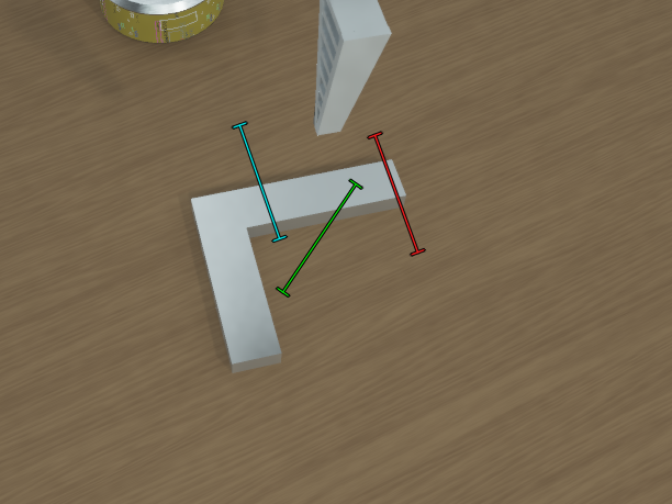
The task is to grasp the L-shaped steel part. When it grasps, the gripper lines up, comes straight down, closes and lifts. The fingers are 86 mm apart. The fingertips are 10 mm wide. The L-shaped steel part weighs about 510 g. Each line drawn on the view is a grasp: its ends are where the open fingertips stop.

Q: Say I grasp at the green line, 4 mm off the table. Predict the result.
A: A finger hits the L-shaped steel part on the way in.
